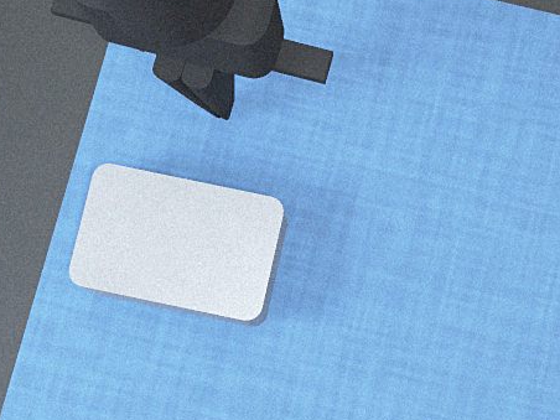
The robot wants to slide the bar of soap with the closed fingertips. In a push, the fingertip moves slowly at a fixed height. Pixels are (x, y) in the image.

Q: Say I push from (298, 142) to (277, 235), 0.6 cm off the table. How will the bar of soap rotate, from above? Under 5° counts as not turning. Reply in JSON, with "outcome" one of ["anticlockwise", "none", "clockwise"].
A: {"outcome": "clockwise"}
